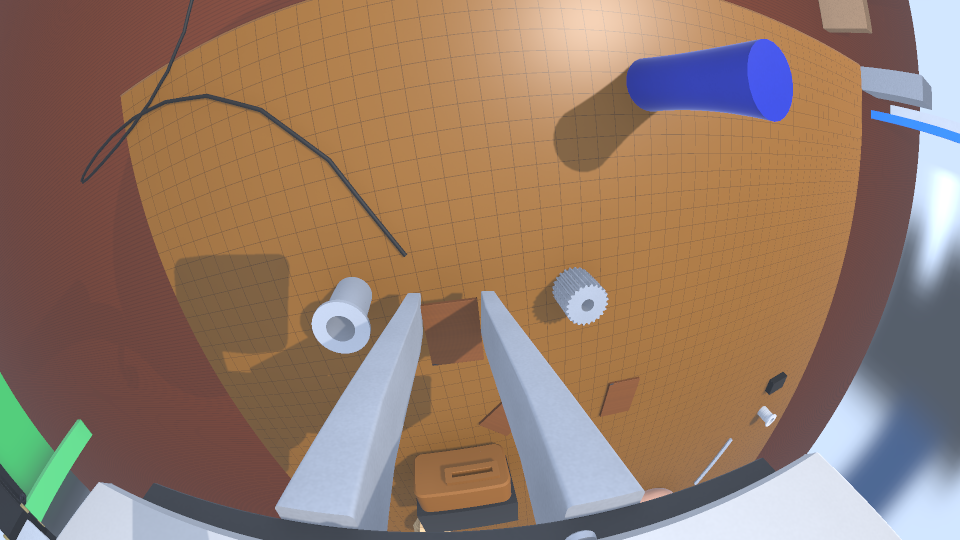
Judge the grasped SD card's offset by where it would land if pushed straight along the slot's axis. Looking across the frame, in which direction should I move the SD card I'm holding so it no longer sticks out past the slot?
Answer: To the left.
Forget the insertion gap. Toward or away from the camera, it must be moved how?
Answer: Toward the camera
